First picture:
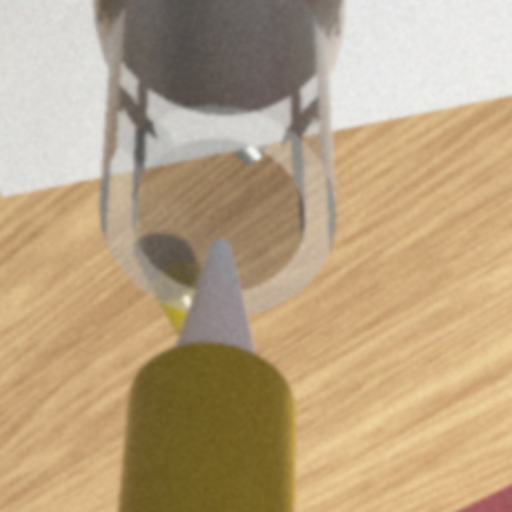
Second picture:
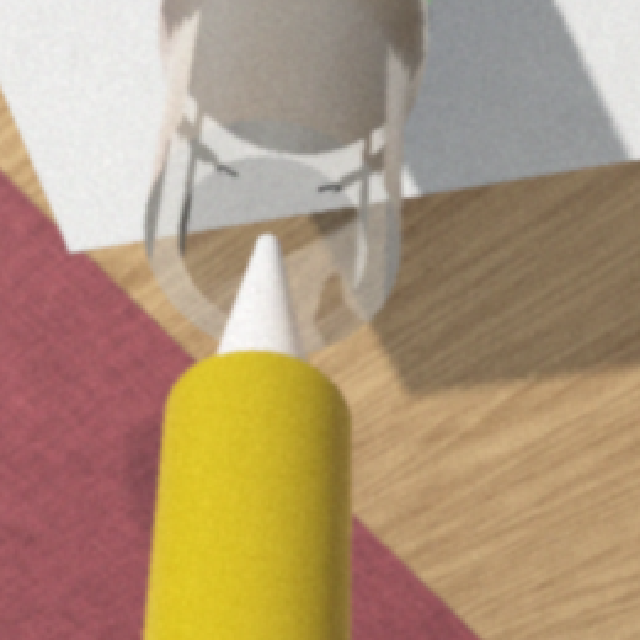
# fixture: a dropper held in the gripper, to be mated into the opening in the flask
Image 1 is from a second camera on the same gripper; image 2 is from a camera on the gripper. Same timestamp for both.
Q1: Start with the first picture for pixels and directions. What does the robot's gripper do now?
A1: It's lined up and straight, so push it straight in.
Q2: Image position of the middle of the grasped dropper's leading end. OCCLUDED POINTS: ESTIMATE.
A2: (220, 247)
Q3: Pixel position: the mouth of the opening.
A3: (218, 220)
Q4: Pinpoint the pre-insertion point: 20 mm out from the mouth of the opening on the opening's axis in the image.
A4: (217, 355)
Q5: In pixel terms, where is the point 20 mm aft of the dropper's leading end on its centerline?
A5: (214, 378)
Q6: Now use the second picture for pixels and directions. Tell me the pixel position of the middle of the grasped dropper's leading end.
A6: (268, 245)
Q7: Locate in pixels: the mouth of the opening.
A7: (272, 247)
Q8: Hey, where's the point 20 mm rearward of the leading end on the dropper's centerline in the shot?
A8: (261, 389)
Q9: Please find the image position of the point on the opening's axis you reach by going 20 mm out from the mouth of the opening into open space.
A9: (258, 382)
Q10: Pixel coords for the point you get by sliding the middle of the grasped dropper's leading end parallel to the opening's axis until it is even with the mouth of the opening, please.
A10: (269, 231)
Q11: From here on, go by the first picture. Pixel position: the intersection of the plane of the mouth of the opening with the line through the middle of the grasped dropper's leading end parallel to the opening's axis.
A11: (220, 234)
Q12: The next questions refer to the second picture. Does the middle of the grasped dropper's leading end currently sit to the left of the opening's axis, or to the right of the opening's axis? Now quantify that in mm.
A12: 0.4 mm left
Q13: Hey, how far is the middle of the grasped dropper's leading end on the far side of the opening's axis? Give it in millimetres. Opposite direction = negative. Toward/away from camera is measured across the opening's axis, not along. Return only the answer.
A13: -1.6
